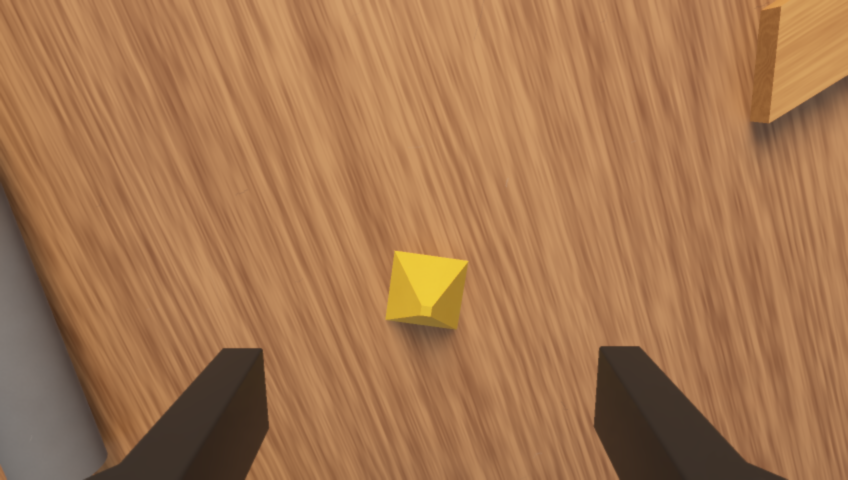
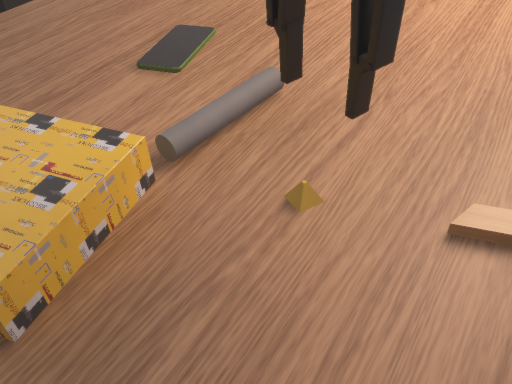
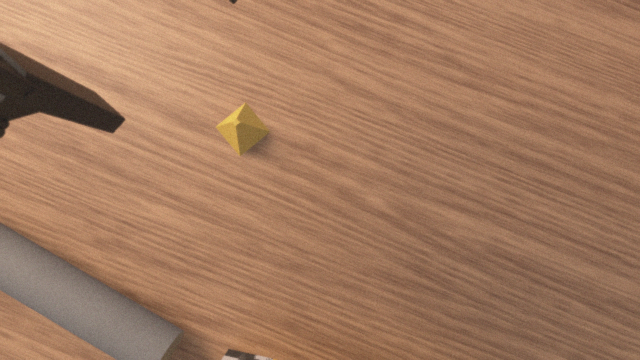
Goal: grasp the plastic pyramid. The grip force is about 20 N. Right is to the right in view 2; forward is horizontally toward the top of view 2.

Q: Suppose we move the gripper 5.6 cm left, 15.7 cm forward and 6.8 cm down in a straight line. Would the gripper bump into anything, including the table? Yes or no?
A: No
